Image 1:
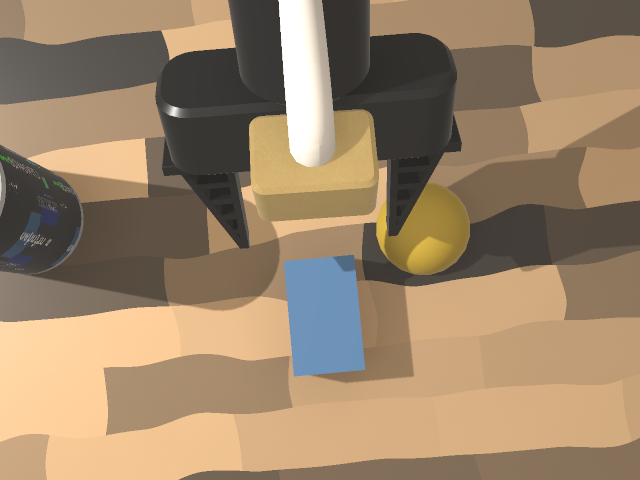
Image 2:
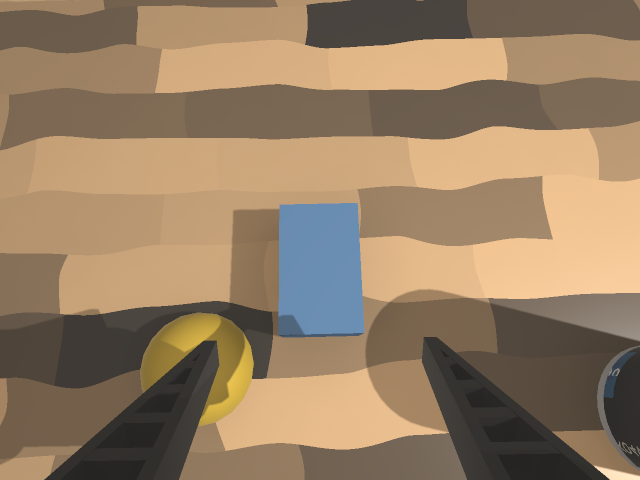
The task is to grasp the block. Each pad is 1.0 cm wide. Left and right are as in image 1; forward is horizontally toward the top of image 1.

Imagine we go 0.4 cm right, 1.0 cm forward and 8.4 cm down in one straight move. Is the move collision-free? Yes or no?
No
